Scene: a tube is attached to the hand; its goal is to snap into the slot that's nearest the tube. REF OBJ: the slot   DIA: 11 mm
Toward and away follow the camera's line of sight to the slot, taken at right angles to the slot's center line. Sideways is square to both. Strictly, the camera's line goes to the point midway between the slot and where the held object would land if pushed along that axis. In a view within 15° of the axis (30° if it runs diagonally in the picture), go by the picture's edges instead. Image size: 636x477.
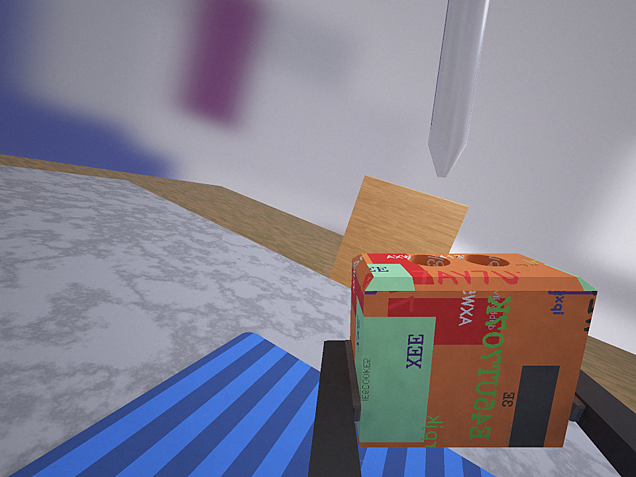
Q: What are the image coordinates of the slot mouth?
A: (428, 260)

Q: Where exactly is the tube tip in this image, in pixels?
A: (441, 176)

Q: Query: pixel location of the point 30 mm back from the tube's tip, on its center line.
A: (461, 48)

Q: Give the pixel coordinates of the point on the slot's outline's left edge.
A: (407, 257)

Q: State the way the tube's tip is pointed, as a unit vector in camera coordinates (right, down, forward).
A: [-0.09, 0.99, 0.15]

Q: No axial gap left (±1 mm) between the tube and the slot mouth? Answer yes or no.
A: no

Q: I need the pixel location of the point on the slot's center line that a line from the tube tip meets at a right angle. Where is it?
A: (435, 176)

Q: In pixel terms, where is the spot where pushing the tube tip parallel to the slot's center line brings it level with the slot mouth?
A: (434, 260)

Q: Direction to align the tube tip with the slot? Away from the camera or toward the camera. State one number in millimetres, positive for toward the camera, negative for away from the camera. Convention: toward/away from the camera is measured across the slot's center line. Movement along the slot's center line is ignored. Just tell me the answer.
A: -0.2

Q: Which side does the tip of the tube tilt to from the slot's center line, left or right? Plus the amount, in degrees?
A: left, 3°

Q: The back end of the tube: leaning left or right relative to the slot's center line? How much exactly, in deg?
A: right, 3°

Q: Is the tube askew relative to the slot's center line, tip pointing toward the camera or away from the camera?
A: toward

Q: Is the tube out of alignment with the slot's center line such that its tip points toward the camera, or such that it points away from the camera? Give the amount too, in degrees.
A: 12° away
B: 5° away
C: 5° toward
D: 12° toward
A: C

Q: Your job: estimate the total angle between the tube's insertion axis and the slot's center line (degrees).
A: 6°
